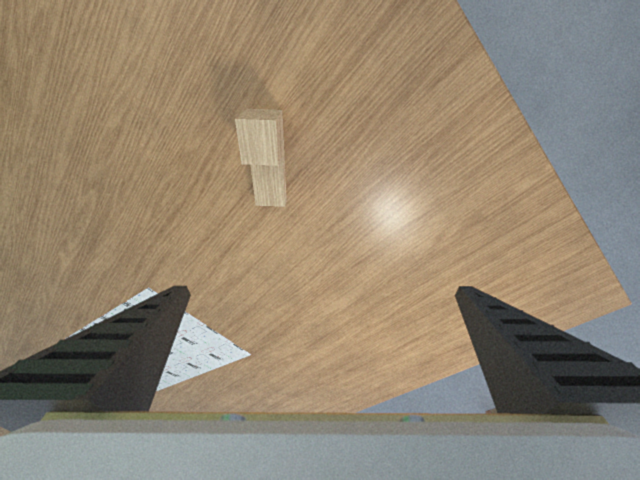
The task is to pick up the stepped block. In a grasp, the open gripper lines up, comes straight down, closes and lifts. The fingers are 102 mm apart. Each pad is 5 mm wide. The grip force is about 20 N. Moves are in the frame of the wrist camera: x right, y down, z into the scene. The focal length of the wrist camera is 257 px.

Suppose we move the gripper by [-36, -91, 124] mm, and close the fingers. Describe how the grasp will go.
It's held firmly, and lifts cleanly.

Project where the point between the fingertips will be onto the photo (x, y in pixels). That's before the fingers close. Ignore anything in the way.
[278, 157]
